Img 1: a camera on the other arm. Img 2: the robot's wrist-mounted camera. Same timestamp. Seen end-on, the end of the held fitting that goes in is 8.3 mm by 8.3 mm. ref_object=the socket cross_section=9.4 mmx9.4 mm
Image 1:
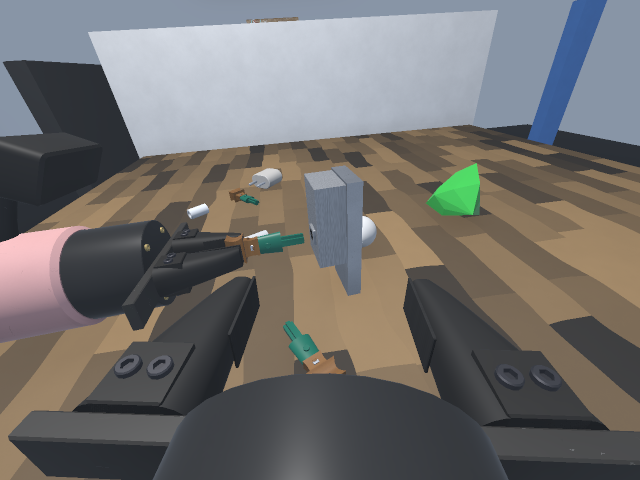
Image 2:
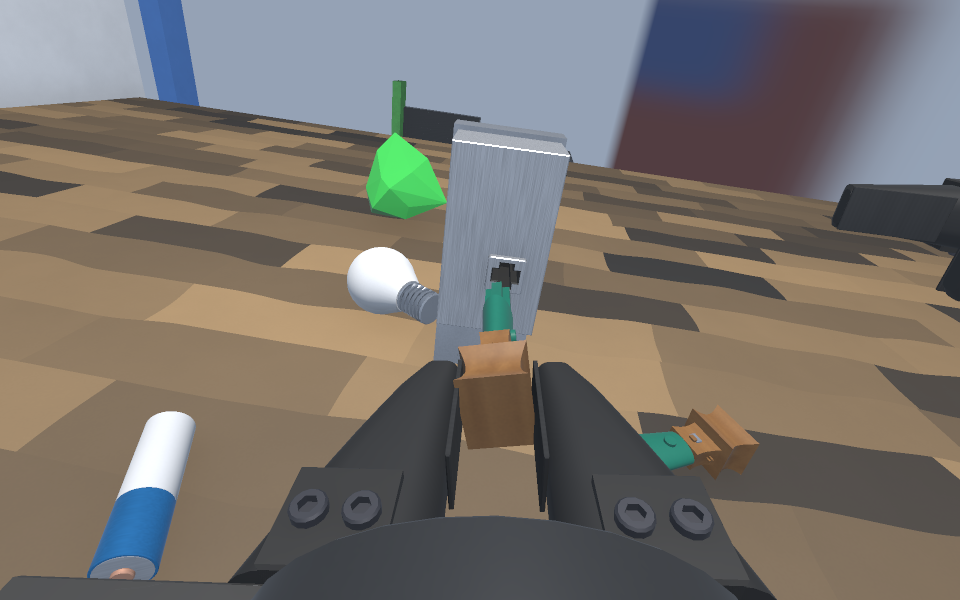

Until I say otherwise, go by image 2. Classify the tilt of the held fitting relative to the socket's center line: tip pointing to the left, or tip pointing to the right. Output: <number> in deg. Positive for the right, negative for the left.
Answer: 0
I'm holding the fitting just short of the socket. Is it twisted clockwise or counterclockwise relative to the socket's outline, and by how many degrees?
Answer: Counterclockwise, 15 degrees.
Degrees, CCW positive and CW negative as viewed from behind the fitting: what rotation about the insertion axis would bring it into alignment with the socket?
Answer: -15°
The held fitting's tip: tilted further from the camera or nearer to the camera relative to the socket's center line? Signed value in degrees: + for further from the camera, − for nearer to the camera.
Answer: 1
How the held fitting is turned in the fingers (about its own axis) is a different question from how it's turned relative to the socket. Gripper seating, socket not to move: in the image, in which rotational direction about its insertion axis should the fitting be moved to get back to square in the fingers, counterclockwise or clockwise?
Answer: Clockwise
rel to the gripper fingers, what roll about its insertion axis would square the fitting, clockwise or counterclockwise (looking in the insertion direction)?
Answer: clockwise
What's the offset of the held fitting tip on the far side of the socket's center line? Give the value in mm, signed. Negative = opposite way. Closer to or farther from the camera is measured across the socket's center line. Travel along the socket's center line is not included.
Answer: 3.0
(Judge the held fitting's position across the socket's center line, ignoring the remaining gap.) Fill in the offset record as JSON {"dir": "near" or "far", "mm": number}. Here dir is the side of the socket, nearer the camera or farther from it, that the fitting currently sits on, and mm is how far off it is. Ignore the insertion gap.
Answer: {"dir": "far", "mm": 3.0}
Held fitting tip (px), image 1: [303, 238]
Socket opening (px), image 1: [311, 234]
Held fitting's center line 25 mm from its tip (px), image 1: [273, 243]
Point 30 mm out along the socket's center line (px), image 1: [275, 240]
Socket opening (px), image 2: [505, 276]
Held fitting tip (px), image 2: [498, 292]
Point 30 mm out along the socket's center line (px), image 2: [506, 319]
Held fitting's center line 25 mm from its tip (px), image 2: [497, 330]
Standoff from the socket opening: 6.6 mm
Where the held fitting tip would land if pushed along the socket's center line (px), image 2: [498, 283]
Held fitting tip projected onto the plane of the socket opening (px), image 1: [311, 236]
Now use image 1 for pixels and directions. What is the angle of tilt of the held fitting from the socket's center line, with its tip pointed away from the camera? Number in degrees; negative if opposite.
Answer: 0
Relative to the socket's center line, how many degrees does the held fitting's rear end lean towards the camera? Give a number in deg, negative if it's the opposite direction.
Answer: 0
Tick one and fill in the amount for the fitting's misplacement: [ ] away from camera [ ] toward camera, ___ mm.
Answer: Away from camera, 3.6 mm
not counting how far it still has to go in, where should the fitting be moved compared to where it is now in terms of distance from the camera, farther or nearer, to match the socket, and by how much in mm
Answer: nearer, 3.6 mm
